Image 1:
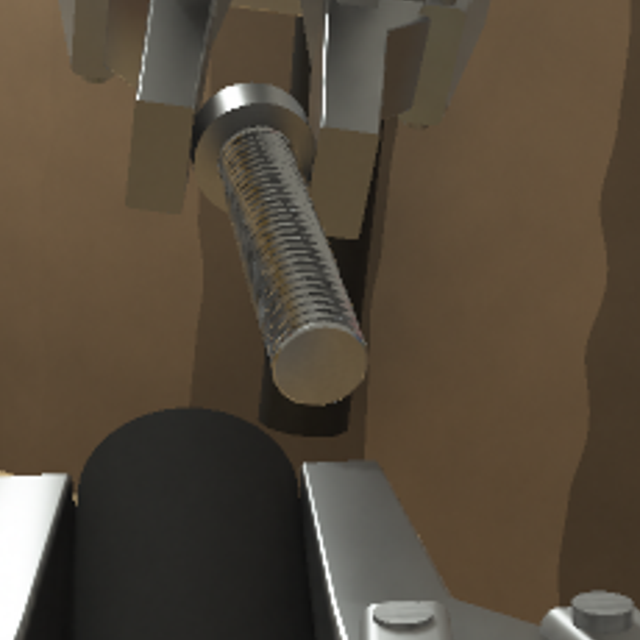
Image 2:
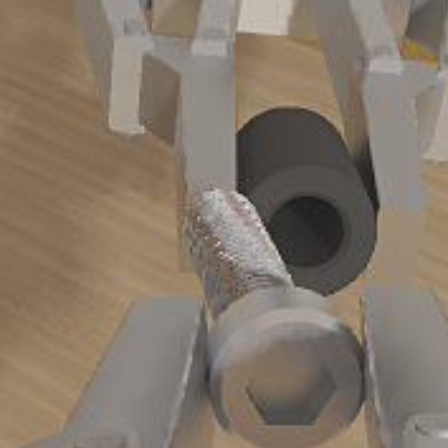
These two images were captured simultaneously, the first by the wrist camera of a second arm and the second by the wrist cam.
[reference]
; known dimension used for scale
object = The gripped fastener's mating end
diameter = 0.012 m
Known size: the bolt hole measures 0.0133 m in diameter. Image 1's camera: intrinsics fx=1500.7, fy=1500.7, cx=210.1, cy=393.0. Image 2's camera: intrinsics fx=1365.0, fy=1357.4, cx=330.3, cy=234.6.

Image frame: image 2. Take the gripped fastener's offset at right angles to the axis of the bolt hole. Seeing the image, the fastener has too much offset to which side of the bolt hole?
The left

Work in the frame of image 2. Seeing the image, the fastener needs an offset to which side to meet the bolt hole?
The right

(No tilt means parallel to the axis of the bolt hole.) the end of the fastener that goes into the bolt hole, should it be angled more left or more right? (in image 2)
right

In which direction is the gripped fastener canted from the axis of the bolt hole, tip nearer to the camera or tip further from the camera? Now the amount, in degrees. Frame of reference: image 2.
Further, 1°

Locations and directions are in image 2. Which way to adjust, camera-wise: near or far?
Far.

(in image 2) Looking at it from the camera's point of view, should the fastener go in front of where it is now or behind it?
behind
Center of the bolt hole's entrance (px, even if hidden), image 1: (188, 498)
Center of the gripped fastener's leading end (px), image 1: (320, 366)
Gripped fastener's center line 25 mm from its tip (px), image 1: (288, 262)
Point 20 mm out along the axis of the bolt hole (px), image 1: (187, 401)
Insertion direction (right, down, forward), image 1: [0.02, 0.53, -0.85]
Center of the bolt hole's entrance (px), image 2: (306, 234)
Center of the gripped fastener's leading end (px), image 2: (219, 223)
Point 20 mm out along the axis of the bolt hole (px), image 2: (317, 276)
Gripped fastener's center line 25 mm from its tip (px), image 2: (242, 275)
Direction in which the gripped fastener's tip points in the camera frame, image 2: [-0.20, -0.30, 0.93]
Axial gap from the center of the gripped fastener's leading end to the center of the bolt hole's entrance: 16.5 mm
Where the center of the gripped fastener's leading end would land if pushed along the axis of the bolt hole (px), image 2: (216, 191)
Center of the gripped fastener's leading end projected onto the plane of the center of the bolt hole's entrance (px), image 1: (332, 445)

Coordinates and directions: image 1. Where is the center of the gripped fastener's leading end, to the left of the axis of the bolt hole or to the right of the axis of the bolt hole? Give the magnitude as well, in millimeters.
Right, 16.2 mm

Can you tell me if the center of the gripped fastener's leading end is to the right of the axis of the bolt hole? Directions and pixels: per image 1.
Yes
